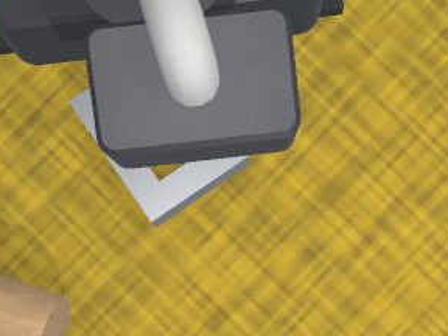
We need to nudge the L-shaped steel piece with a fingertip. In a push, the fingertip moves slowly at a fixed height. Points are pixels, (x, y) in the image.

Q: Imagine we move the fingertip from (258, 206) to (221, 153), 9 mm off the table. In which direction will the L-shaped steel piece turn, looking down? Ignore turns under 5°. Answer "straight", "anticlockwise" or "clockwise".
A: anticlockwise
